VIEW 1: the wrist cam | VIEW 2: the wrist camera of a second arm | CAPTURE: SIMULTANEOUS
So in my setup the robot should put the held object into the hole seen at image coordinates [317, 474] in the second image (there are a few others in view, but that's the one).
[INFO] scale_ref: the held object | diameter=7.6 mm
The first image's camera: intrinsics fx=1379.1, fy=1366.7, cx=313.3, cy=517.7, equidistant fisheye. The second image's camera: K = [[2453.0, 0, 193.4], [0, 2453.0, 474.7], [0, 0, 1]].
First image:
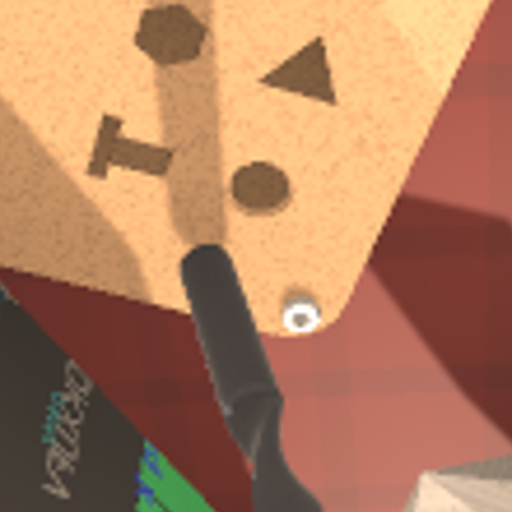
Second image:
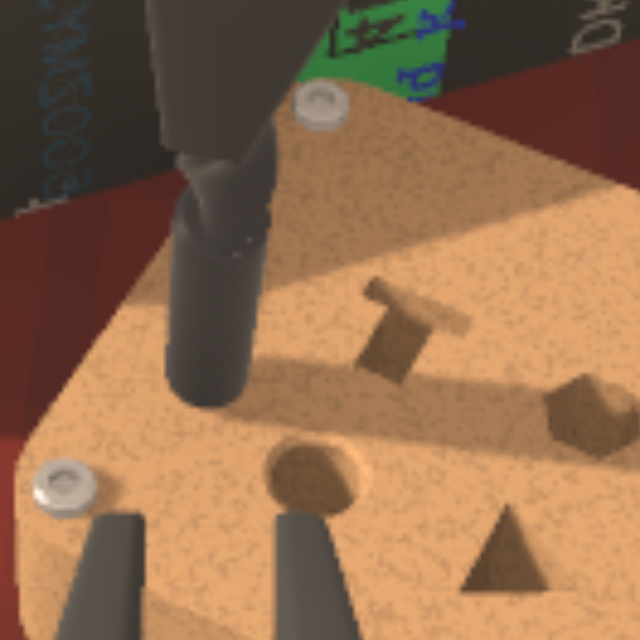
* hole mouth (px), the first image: (259, 189)
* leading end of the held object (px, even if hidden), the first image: (204, 263)
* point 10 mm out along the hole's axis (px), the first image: (255, 231)
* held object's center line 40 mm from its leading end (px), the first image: (268, 452)
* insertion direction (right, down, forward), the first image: [0.01, -0.74, 0.67]
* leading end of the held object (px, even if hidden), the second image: (206, 372)
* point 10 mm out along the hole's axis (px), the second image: (327, 407)
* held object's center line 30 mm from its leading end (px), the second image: (221, 227)
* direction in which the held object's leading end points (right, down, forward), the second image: [-0.03, 0.34, 0.94]
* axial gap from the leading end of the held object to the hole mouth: 2 mm
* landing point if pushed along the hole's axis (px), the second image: (205, 388)
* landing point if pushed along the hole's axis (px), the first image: (205, 254)
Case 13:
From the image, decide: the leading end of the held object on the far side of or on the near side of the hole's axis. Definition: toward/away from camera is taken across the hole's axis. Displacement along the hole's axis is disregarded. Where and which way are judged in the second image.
far side
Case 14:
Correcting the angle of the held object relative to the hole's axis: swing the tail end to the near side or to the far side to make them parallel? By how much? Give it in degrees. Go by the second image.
far side, 15°
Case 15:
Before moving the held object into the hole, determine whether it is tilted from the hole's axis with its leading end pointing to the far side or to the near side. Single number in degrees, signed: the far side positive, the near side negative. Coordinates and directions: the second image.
15
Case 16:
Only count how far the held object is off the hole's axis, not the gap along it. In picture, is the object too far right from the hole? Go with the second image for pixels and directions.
No
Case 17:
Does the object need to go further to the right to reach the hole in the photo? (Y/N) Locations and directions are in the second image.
Y
